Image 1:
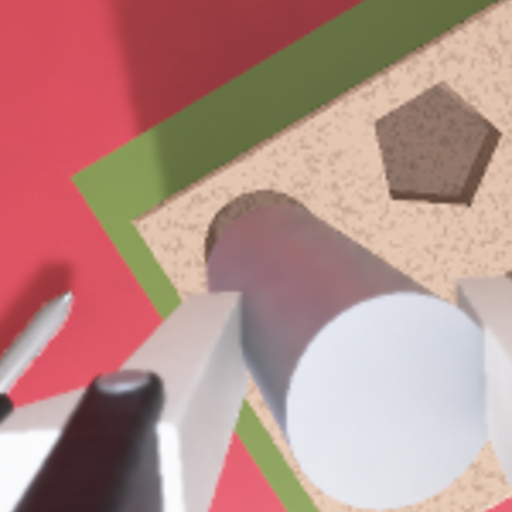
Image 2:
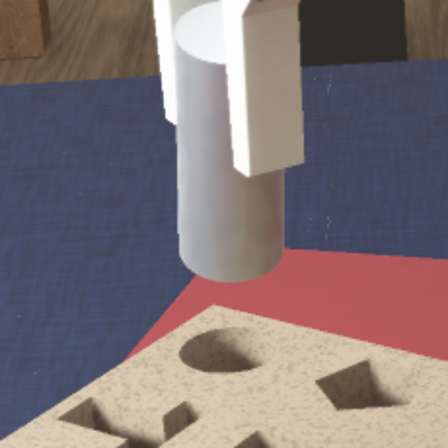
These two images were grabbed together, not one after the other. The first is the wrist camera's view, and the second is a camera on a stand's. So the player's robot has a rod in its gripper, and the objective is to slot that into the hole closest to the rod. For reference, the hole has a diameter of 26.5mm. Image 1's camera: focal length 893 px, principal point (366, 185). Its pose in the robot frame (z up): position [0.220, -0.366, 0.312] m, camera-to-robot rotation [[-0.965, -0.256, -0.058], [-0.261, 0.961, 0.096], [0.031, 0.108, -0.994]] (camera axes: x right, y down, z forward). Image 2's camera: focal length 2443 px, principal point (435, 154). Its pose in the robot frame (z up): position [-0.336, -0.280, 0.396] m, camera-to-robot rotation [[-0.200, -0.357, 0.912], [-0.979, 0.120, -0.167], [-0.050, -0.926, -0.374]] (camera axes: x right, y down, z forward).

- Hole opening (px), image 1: (265, 250)
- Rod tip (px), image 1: (277, 273)
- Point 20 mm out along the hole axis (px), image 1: (256, 268)
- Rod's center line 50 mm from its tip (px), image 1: (357, 360)
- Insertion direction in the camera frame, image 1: [-0.03, -0.11, 0.99]
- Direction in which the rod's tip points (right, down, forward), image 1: [-0.31, -0.14, 0.94]
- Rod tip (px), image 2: (231, 248)
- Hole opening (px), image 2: (230, 349)
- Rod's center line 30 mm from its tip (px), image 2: (231, 153)
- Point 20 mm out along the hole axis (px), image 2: (224, 278)
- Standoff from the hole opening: 0.030 m
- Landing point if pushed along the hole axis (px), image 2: (241, 355)
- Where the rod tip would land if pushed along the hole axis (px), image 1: (286, 245)
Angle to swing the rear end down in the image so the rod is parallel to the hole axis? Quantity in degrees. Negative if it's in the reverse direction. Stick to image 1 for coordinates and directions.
-2
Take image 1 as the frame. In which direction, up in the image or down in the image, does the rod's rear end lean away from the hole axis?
Down
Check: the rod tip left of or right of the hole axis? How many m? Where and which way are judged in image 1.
Right, 0.005 m
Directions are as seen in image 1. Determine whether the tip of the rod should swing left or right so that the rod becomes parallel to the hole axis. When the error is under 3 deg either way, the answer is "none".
Right
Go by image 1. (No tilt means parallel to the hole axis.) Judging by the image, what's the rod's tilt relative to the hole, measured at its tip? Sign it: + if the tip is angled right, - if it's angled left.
-16°
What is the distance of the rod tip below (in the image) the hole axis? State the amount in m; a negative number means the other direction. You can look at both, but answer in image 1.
-0.001
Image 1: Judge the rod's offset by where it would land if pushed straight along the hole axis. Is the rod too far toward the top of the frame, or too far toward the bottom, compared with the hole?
Too far toward the top
